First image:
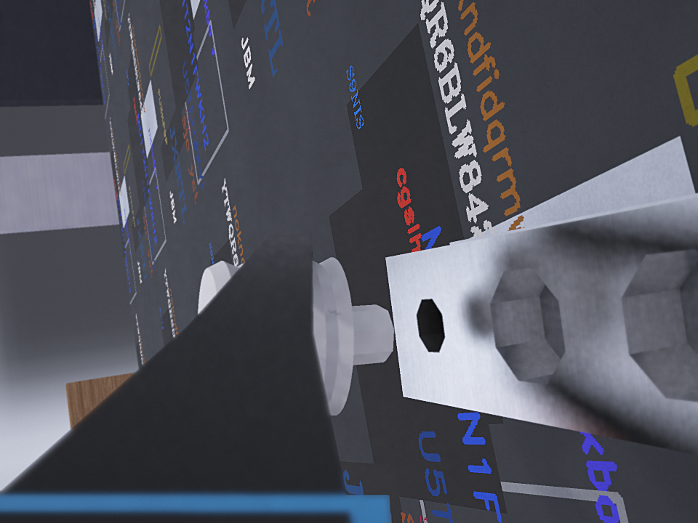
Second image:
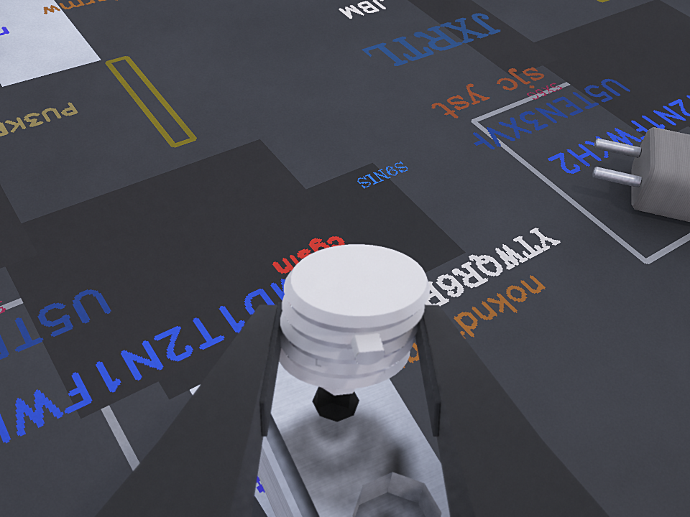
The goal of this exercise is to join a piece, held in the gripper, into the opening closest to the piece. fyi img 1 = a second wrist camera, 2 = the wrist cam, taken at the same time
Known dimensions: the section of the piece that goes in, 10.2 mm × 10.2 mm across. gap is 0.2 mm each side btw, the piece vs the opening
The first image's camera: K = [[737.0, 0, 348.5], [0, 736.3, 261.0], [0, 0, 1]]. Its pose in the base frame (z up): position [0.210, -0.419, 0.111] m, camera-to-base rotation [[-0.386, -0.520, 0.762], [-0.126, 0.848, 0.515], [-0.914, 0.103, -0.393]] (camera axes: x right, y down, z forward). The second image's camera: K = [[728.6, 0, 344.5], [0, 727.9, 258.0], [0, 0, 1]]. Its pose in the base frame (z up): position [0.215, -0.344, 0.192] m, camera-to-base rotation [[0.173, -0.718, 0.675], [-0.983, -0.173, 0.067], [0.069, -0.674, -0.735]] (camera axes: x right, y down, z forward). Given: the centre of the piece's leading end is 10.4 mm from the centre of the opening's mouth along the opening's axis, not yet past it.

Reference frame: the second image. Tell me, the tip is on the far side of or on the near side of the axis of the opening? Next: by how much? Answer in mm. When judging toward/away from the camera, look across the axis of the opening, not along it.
0.0 mm
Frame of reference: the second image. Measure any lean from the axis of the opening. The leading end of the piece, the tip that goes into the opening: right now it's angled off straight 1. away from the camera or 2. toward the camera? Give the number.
2
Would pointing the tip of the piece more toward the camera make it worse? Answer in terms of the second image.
Yes
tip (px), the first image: (382,333)
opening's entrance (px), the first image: (430,325)
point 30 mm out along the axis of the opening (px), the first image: (284,348)
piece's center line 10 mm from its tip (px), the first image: (333,336)
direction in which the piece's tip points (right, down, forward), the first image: [0.92, -0.03, 0.39]
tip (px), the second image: (338,376)
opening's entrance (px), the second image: (335,400)
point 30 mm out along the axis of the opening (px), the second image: (344,324)
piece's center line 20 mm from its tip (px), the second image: (350,320)
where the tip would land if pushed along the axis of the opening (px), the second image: (335,400)
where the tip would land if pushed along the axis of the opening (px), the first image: (430,325)
